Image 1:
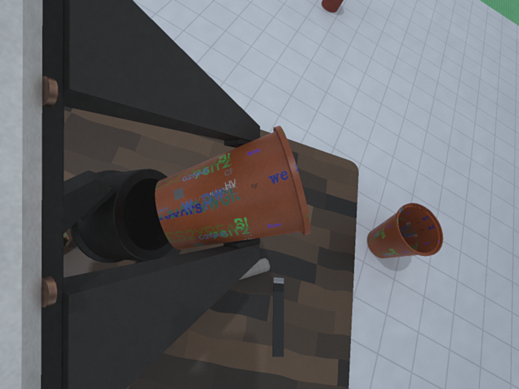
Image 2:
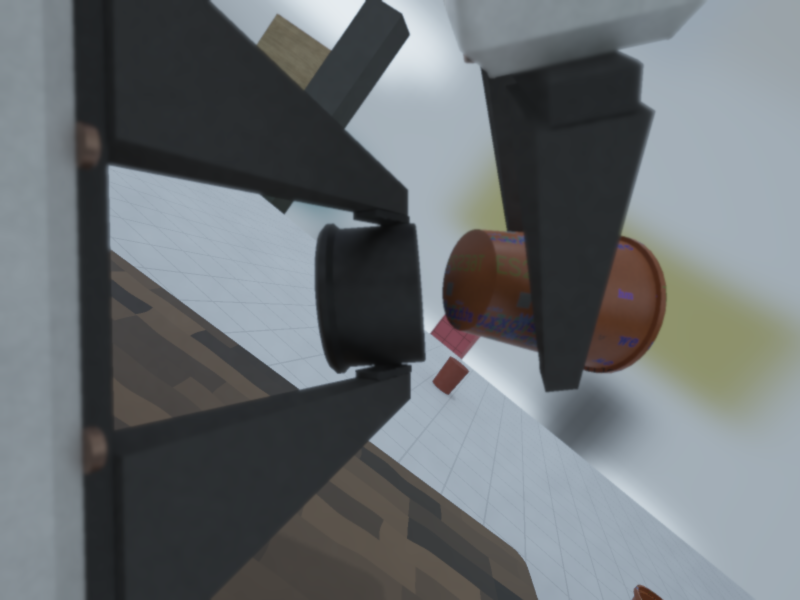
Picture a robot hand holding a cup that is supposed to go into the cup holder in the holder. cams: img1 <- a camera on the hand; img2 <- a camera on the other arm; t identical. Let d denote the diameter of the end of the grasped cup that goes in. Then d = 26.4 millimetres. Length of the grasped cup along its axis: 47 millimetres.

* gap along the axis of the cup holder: 12 mm
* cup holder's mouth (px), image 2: (420, 292)
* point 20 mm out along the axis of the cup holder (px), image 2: (497, 286)
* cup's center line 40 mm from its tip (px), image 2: (585, 301)
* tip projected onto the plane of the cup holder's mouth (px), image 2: (420, 283)
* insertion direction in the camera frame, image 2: [-1.00, 0.07, 0.03]
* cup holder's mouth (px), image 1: (153, 214)
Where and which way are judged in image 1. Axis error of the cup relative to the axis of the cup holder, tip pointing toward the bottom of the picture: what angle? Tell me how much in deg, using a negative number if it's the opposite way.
13
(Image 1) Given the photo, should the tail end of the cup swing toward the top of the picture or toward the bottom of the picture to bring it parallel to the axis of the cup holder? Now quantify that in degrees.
down, 13°
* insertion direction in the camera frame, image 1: [-0.90, 0.07, 0.43]
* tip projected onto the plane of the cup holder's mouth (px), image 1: (147, 215)
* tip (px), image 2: (466, 279)
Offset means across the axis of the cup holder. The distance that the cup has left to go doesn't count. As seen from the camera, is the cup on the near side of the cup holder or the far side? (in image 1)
near
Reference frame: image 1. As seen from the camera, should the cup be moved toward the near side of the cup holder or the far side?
far
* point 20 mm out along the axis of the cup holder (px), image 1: (194, 212)
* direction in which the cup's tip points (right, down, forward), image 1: [-0.96, 0.27, 0.02]
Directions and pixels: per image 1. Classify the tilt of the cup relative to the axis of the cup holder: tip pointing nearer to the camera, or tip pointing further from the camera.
nearer
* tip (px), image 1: (171, 214)
